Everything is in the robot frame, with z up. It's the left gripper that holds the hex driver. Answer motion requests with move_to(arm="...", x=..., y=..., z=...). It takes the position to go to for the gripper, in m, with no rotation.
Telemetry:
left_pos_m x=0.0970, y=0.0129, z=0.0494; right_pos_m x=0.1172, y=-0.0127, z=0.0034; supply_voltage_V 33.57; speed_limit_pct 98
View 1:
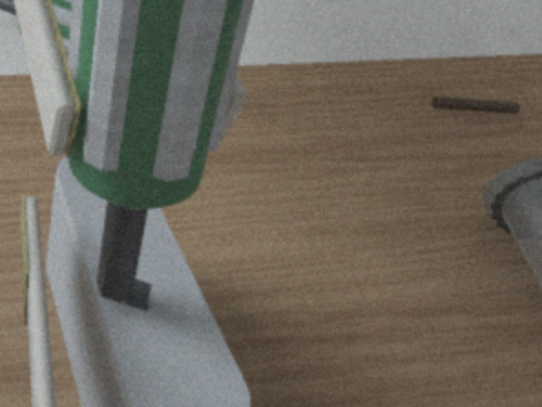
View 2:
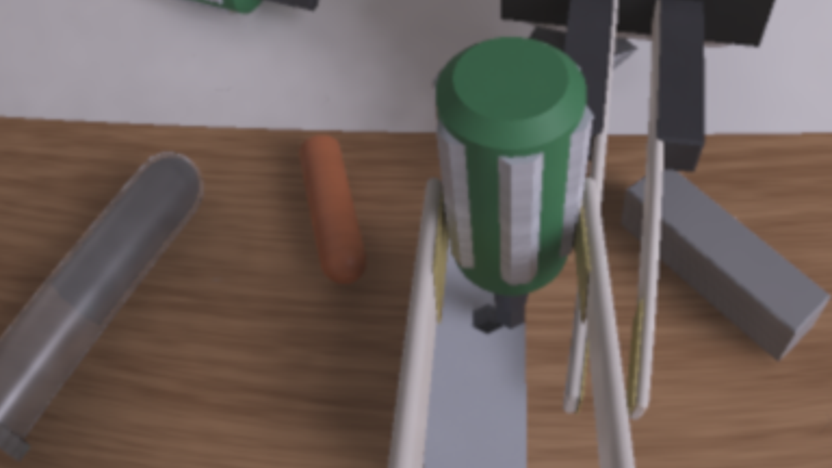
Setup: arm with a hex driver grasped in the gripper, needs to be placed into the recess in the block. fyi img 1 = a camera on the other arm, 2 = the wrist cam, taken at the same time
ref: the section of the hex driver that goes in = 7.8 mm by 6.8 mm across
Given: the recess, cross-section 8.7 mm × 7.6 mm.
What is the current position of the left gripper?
x=0.0970, y=0.0129, z=0.0494
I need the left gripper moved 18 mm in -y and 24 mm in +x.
move_to(arm="left", x=0.1210, y=-0.0051, z=0.0494)
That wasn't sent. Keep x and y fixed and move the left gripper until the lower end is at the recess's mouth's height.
move_to(arm="left", x=0.0970, y=0.0129, z=0.0473)
